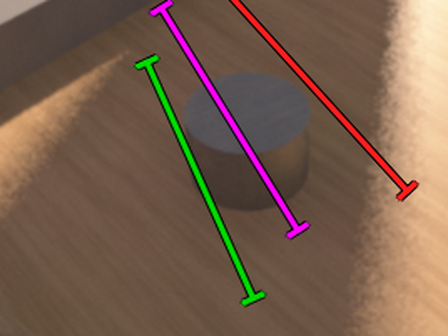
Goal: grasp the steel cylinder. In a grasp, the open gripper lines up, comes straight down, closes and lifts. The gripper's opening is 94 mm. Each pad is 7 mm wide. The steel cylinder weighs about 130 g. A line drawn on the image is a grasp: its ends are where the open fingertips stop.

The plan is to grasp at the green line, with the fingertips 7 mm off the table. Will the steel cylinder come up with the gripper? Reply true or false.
false
